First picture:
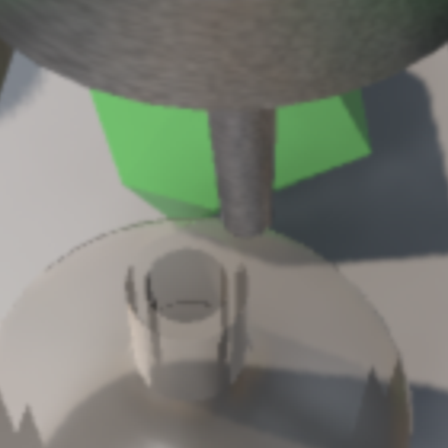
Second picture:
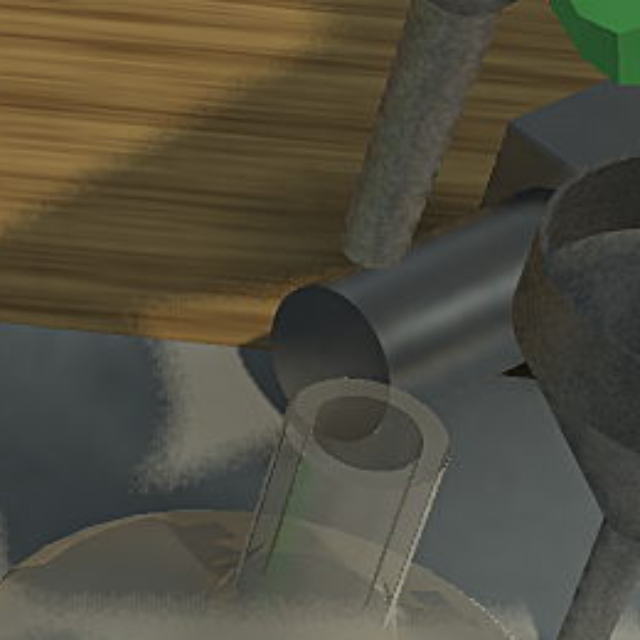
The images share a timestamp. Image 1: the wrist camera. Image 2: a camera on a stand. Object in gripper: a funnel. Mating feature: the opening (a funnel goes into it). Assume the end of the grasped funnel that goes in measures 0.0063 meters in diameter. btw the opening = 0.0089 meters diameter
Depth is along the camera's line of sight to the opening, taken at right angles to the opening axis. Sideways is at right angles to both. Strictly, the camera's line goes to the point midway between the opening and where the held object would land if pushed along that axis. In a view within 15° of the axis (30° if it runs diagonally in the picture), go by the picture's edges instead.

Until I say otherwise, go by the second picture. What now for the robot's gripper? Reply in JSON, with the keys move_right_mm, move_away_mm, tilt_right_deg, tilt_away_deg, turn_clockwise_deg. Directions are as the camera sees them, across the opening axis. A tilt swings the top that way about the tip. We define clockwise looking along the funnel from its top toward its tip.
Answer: {"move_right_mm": 4.0, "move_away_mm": -4.6, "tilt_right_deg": -1, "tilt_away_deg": 2, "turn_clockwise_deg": 0}
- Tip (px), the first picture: (246, 215)
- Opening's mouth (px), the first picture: (186, 285)
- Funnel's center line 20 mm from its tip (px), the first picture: (241, 99)
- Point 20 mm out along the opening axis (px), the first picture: (182, 190)
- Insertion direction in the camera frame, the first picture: [-0.04, 0.68, 0.73]
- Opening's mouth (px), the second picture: (367, 433)
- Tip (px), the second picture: (372, 247)
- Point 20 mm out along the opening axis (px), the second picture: (435, 230)
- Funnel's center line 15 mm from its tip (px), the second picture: (427, 89)
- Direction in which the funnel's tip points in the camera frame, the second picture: [-0.08, 0.64, 0.76]
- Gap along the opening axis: 13.8 mm
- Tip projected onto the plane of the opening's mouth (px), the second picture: (329, 383)
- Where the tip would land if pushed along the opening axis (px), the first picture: (244, 278)
